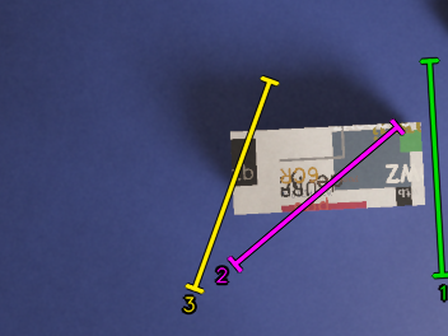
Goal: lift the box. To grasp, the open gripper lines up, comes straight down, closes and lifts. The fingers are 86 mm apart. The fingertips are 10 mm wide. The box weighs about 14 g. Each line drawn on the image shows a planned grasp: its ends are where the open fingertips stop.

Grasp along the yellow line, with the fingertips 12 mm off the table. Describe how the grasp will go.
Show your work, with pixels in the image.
Open fingertips: (194, 288) and (269, 80)
Way in: clear.
The fingers overlap it by 14 mm from their tips.
They meet a corner or a slope.
That's too steep for friction to hold.
Answer: It slips out as the fingers close.
